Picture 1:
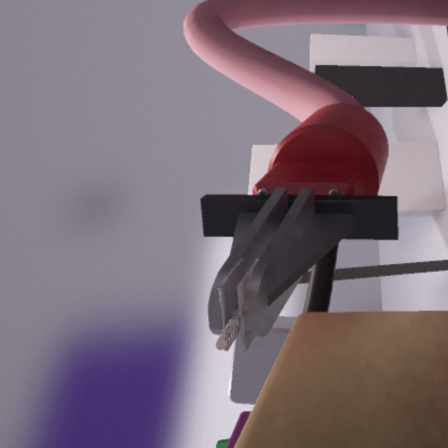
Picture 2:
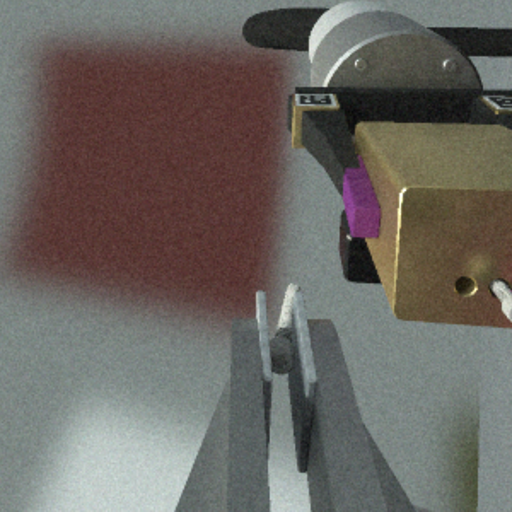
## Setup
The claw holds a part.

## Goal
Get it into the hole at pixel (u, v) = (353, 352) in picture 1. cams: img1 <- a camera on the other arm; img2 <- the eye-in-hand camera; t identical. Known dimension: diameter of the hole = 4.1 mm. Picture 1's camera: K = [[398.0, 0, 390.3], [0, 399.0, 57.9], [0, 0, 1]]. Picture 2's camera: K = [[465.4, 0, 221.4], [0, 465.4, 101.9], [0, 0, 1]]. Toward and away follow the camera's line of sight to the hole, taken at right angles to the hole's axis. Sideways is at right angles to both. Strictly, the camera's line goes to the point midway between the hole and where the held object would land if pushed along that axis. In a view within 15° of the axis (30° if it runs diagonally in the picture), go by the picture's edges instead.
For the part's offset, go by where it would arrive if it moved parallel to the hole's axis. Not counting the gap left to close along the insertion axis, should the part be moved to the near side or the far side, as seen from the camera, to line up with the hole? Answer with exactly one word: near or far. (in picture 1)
near

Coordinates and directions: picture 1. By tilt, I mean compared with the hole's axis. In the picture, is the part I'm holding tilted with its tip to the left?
No

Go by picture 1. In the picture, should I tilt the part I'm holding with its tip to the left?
Yes

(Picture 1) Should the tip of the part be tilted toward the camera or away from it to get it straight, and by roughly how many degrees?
Away from the camera, 7°

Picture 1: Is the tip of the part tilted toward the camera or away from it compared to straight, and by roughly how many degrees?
Toward the camera, 7°

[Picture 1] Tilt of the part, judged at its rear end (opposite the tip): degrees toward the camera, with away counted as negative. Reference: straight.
-7°

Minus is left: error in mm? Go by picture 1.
-31.3 mm
